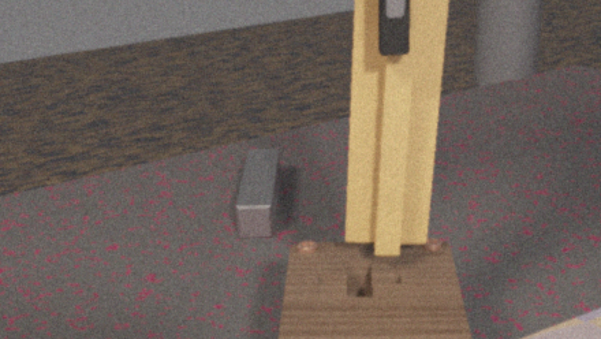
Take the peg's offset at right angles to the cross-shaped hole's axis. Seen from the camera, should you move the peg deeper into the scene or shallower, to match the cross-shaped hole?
Shallower
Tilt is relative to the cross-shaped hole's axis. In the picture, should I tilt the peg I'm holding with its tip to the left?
No
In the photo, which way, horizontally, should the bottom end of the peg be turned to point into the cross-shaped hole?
Right
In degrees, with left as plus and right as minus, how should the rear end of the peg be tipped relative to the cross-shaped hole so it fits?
+3°
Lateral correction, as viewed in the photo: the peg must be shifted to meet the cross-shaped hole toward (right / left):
Left
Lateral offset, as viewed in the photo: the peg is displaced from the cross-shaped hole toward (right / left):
Right
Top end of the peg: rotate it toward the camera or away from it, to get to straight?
Away
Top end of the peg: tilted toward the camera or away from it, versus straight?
Toward
